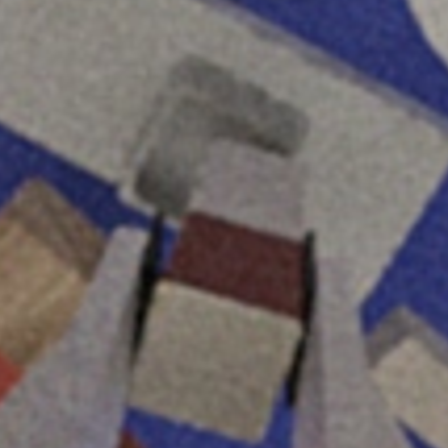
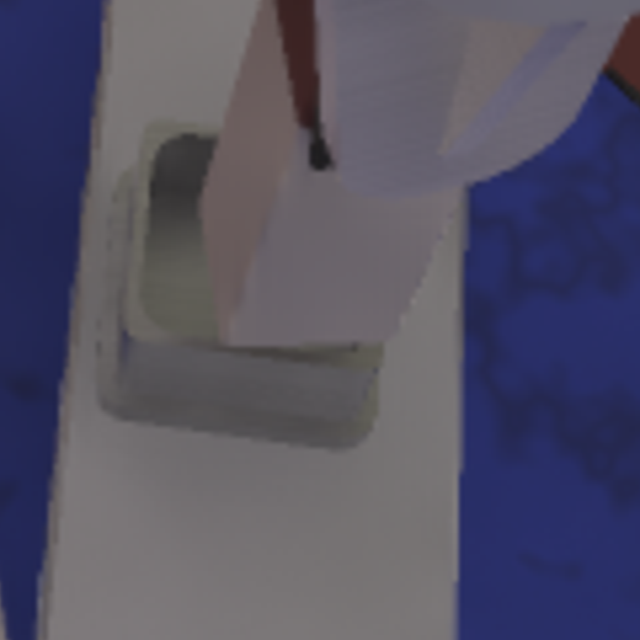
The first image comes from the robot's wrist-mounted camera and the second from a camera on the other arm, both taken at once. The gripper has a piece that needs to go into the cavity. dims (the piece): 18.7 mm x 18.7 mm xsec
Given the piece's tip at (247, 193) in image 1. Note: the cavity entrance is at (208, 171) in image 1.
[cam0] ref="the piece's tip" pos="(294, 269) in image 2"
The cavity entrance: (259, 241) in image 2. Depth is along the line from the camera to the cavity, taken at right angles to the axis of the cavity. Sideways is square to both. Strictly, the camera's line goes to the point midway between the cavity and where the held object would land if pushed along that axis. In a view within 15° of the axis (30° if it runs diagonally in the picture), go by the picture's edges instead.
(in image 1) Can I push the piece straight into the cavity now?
Not yet. Swing the piece's tail end 3° further from the camera, pivoting on its tip. Turn it 12° clockwise, as seen from its tail end. Move the piece 8.2 mm to the left. Then guide it straight in.
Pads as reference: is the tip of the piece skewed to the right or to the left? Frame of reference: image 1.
Right
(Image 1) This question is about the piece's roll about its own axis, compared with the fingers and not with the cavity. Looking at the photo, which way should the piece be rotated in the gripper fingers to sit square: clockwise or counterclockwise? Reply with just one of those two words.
counterclockwise
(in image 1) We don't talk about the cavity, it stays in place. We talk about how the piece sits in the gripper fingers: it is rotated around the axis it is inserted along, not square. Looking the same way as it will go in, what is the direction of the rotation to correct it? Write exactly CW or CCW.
CCW
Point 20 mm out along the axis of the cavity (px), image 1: (201, 206)
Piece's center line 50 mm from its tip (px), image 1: (226, 292)
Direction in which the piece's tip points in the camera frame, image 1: [0.06, -0.19, 0.98]
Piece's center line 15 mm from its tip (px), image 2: (321, 200)
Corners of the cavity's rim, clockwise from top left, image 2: (155, 129), (379, 157), (369, 360), (136, 328)
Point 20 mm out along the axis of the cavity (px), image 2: (285, 157)
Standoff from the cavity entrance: 9.6 mm
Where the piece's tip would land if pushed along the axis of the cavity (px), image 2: (281, 306)
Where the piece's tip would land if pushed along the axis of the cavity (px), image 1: (249, 177)
